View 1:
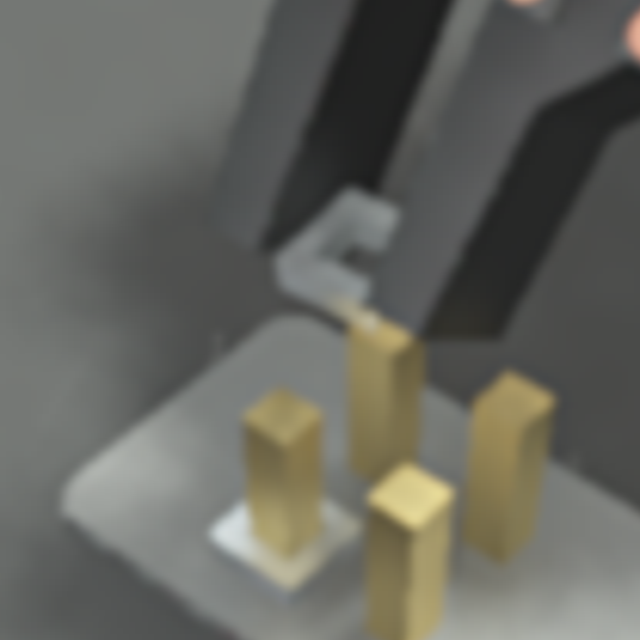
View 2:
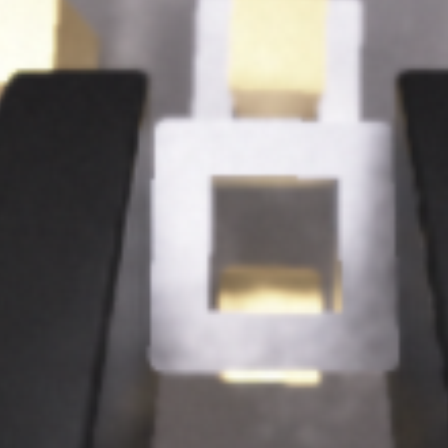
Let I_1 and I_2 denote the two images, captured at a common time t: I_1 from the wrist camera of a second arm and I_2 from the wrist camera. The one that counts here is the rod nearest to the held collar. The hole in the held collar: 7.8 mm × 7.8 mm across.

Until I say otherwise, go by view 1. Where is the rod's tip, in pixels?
(387, 327)
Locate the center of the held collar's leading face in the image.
(363, 273)
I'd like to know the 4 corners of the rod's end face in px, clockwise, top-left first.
(348, 329), (384, 300), (427, 325), (391, 355)
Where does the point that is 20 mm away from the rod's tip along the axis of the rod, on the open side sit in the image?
(392, 199)
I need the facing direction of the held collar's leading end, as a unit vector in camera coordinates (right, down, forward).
[0.12, 0.52, 0.85]
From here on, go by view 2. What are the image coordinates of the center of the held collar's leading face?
(270, 249)
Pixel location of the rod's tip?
(269, 326)
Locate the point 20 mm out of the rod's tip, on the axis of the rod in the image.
(268, 348)
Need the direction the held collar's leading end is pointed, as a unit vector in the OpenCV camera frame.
[-0.07, 0.32, 0.94]
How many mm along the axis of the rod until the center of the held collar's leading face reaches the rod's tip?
12 mm
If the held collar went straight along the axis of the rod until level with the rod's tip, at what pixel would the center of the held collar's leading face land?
(270, 248)
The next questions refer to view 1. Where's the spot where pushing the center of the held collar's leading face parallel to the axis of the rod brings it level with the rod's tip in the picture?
(361, 350)
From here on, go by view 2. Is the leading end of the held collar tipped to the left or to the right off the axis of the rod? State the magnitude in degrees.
left, 4 degrees
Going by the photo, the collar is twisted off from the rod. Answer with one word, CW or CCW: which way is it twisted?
CCW
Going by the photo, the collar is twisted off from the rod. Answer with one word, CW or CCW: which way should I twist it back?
CW
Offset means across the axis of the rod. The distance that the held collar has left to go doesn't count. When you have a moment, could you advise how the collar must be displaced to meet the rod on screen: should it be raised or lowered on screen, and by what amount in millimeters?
Lowered, 5 mm
